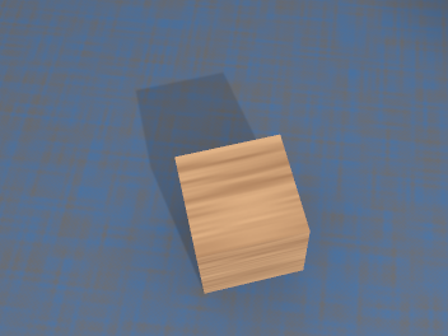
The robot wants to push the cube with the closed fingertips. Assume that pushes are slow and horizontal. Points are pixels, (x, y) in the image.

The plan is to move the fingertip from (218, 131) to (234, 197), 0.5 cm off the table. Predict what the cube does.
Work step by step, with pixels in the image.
In the image, it goes mostly down.
The center of mass is at (241, 215). Projected to the push's height, it's at (242, 230).
The push's line passes through the center of mass.
Pushing down, through the center of mass, slides it with almost no turn.
Answer: It slides along with almost no turn.
